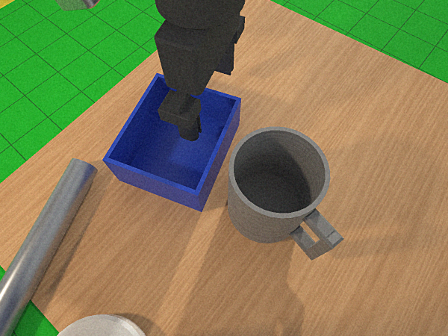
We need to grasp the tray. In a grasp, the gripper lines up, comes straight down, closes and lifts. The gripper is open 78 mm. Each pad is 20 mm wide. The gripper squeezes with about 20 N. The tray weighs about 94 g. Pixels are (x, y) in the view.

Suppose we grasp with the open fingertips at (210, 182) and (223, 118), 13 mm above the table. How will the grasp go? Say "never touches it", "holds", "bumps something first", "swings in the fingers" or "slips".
bumps something first
